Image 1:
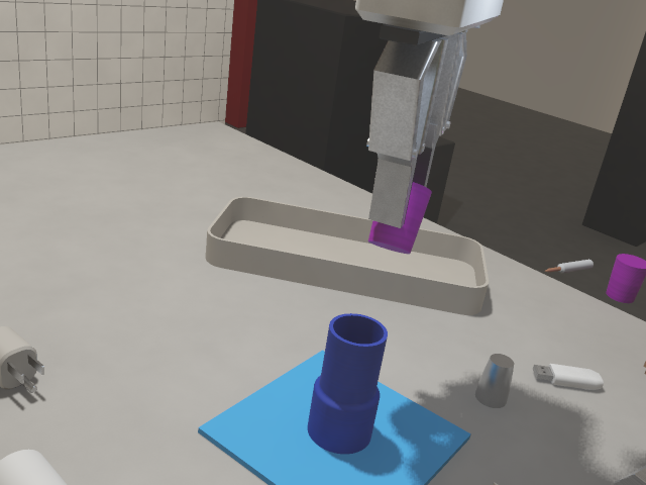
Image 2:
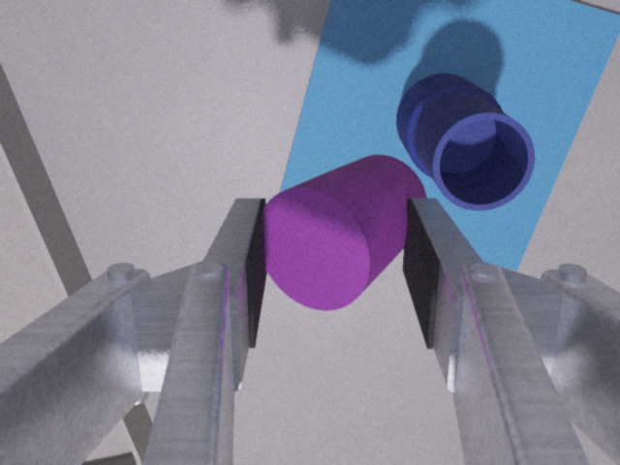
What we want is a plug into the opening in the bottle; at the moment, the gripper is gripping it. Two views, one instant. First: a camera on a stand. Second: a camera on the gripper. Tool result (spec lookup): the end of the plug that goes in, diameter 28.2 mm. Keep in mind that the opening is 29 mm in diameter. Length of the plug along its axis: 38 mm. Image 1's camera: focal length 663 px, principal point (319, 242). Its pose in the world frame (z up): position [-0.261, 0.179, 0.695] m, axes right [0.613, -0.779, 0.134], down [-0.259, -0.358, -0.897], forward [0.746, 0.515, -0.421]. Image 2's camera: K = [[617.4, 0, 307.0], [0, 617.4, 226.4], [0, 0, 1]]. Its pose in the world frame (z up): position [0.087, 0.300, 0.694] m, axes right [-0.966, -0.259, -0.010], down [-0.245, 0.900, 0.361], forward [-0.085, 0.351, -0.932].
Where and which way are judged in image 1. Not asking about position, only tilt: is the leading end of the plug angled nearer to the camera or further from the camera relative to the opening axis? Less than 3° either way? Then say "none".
nearer
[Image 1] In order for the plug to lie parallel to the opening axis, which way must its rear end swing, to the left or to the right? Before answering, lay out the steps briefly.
Leading end at (389, 247)
10 mm back along its center line: (393, 231)
If it were straight, that would be at (392, 232)
The difference has a component of 1.6 px to the right
At about 1.72 px/mm, that's 1.6 / 1.72 = 0.9 mm
Its rear end leans asin(0.9 / 10) = 5° that way, so its leading end points to the left
=> left
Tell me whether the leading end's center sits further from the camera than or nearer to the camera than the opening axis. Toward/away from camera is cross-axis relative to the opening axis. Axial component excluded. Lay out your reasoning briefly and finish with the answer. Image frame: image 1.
Image 1: leading end at (389, 247), opening at (358, 329)
Image 2: leading end at (383, 200), opening at (483, 163)
Let g be the gap along the axis, d the offset away from image 1's camera, and s the offset to the right in image 1
s ≈ 8.3 mm
In image 1 it looks 50.4 mm out along the axis: 0.85 g + 0.53 d - 0.01 s = 50.4
In image 2 it looks -25.9 mm across the axis (right is positive): -0.84 d + 0.54 s = -25.9
Solving: g = 36.8 mm, d = 36.2 mm
=> further
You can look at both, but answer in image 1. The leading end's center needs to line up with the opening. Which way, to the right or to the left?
left
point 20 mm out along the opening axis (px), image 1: (364, 298)
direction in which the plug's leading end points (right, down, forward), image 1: [-0.29, 0.95, -0.09]
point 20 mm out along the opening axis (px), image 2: (500, 181)
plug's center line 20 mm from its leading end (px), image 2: (348, 224)
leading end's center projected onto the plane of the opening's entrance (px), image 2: (371, 164)
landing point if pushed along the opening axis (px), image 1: (378, 301)
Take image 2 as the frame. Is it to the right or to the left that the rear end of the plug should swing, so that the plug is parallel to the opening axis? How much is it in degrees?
right, 31°
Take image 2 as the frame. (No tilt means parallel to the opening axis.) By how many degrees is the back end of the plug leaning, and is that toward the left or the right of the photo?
31°, toward the left.
